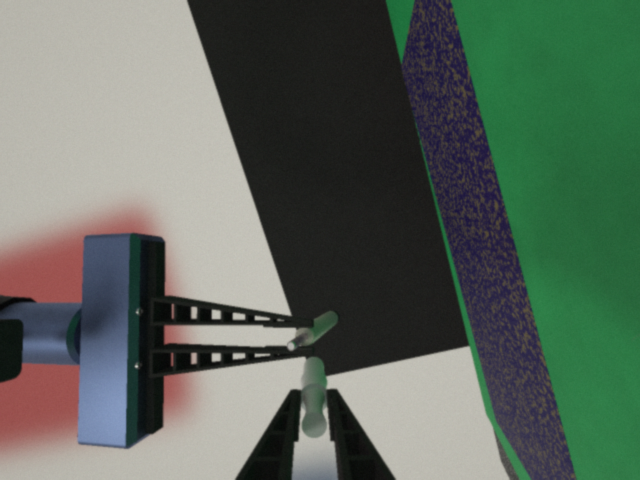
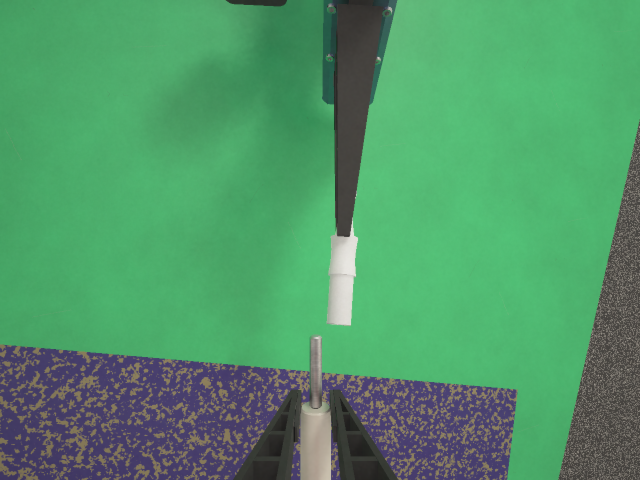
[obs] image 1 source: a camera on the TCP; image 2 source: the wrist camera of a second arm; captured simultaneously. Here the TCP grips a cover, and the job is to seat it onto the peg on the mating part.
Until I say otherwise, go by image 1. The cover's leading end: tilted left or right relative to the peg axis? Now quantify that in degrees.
left, 13°
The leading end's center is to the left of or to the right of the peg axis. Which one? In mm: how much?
right, 13.1 mm
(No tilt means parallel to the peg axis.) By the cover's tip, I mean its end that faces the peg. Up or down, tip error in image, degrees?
Up 4°
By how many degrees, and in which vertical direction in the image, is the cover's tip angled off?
4° up
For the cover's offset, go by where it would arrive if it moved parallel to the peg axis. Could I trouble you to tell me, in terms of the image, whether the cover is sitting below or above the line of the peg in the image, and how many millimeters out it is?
Below, 10.0 mm
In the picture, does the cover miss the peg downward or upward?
It misses downward in the picture.
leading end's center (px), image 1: (313, 366)
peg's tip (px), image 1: (290, 346)
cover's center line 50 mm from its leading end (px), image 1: (314, 409)
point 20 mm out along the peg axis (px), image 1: (279, 354)
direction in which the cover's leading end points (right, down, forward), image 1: [-0.01, 0.00, 1.00]
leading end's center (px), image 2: (338, 324)
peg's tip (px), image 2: (315, 335)
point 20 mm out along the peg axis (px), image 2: (315, 287)
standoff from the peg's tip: 1.4 mm
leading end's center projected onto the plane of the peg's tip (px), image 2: (338, 328)
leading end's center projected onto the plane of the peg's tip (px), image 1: (314, 366)
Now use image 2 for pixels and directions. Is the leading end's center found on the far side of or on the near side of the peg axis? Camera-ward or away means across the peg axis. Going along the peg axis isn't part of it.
far side
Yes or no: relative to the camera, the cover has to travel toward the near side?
Yes
